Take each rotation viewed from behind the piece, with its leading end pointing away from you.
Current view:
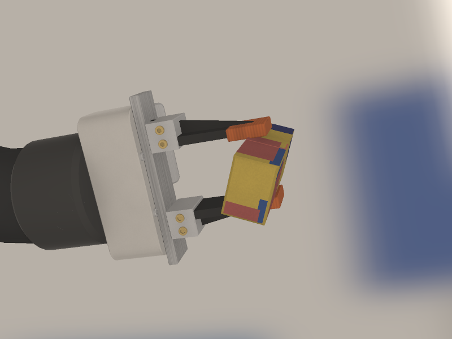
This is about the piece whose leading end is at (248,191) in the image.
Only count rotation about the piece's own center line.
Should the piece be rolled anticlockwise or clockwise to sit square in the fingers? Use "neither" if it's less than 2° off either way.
clockwise

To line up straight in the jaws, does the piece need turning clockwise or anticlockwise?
clockwise
